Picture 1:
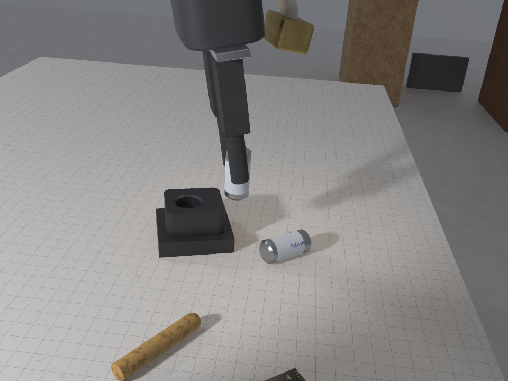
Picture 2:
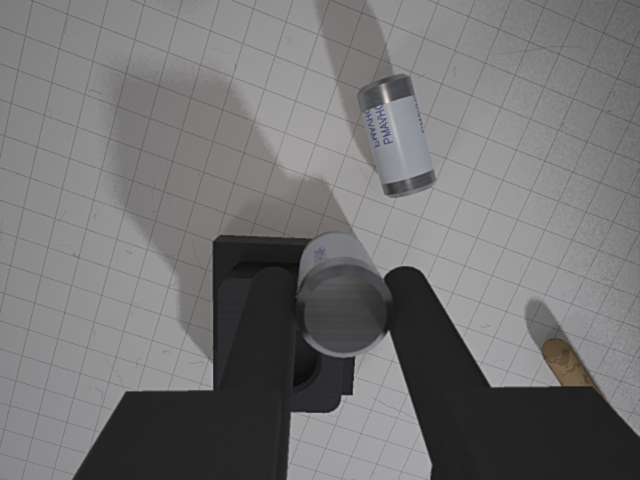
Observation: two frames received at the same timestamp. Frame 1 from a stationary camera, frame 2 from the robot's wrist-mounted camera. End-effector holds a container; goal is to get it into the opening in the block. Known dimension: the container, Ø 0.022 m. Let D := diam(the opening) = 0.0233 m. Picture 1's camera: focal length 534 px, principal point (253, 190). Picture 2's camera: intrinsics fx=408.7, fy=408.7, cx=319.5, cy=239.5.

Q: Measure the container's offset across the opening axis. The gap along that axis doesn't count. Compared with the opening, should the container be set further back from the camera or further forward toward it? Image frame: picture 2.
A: Further back
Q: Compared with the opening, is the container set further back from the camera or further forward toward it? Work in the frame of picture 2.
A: Further forward
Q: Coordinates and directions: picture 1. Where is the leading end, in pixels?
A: (236, 195)
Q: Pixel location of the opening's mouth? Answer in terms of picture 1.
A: (188, 201)
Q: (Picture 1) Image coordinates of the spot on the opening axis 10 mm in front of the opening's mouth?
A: (188, 191)
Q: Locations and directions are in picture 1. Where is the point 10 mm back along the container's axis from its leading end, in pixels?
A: (237, 185)
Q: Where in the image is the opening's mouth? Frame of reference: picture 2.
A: (286, 362)
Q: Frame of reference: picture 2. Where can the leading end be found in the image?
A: (334, 262)
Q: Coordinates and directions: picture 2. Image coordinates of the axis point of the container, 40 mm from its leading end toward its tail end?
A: (343, 306)
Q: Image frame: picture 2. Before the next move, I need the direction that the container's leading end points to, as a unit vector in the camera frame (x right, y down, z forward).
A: [-0.02, -0.20, 0.98]
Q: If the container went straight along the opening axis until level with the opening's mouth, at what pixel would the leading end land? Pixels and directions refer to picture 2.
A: (332, 254)
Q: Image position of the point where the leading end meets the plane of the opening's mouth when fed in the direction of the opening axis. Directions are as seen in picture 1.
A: (236, 207)
